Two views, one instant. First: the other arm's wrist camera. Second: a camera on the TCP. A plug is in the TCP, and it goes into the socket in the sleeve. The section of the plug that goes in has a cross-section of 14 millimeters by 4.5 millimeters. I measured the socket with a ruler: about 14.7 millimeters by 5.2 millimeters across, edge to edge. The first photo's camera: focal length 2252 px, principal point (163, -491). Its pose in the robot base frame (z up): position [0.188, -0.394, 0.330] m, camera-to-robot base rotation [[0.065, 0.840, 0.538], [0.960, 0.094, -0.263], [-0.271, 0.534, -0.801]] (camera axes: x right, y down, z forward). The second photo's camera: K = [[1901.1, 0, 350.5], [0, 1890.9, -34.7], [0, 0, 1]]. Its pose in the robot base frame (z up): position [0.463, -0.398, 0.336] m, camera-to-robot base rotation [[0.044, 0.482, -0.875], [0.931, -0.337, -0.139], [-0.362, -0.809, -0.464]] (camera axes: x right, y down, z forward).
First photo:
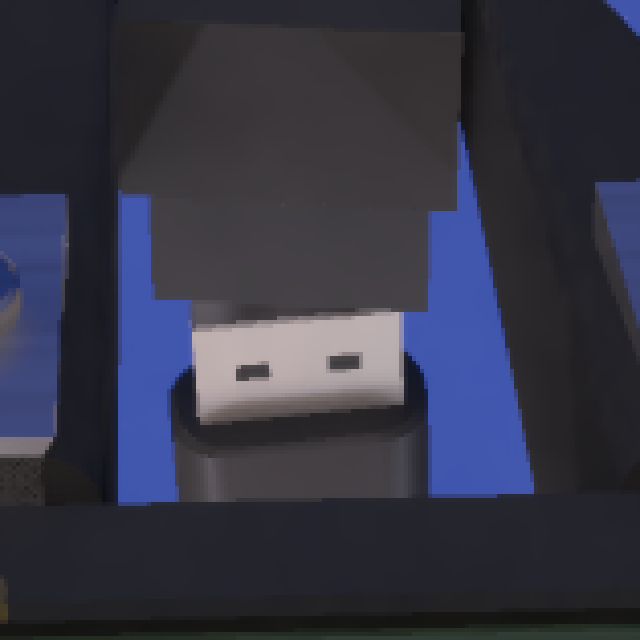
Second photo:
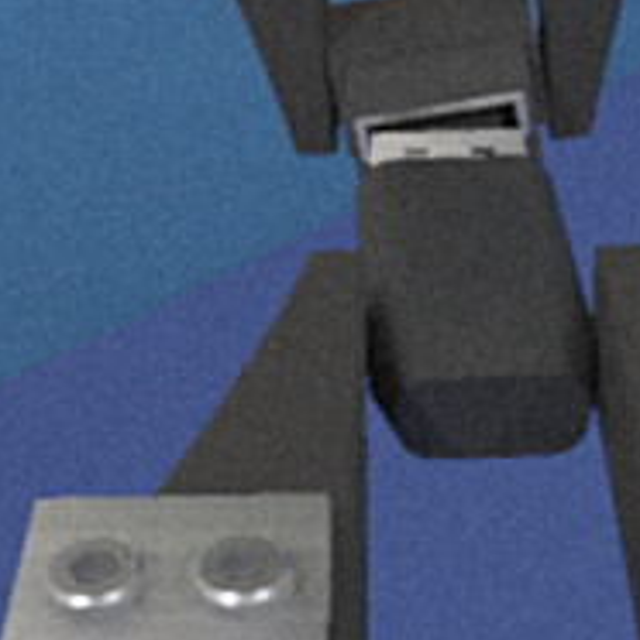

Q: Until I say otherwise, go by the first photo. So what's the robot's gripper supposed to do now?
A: Tilt the plug's back end 2 degrees to the left, pivoting on its leading end. Turn it 9 degrees anticlockwise, as seen from its back end. Then push it straight in.
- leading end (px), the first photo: (292, 295)
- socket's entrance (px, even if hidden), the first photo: (292, 258)
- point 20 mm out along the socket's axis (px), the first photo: (293, 471)
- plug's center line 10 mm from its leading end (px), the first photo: (298, 402)
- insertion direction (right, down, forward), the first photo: [-0.03, -0.90, -0.43]
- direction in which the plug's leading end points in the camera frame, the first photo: [-0.07, -0.90, -0.43]
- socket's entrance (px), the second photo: (444, 136)
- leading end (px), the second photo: (445, 152)
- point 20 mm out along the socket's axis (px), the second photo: (454, 241)
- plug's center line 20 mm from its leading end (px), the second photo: (464, 259)
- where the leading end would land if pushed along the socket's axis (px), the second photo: (444, 136)
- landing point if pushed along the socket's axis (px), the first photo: (291, 258)
